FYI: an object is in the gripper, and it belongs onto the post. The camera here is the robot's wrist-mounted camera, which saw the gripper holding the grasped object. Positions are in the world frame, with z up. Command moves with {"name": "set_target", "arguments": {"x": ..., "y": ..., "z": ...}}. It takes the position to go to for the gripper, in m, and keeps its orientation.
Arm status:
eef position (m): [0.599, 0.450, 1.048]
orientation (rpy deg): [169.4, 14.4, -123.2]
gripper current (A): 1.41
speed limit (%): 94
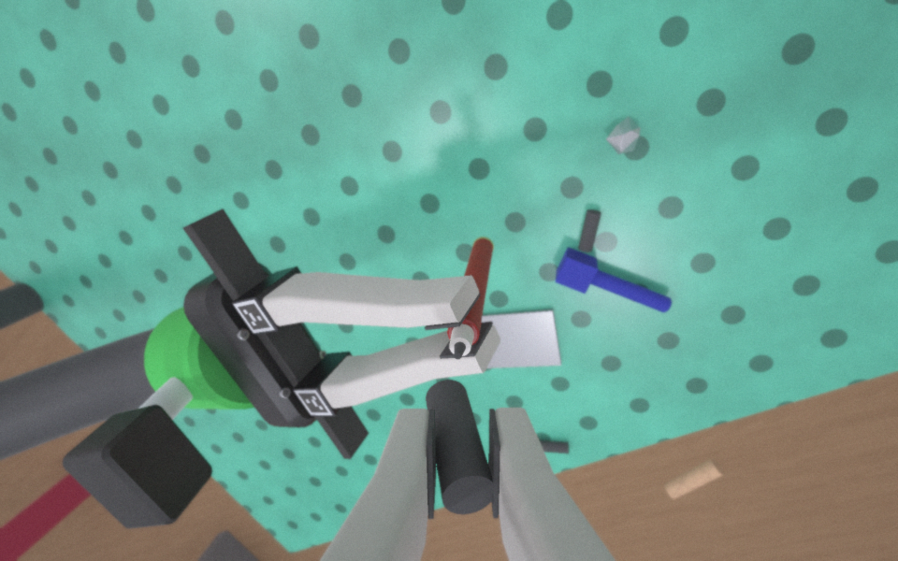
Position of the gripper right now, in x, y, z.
[0.599, 0.450, 1.048]
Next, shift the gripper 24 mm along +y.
{"name": "set_target", "arguments": {"x": 0.599, "y": 0.474, "z": 1.048}}
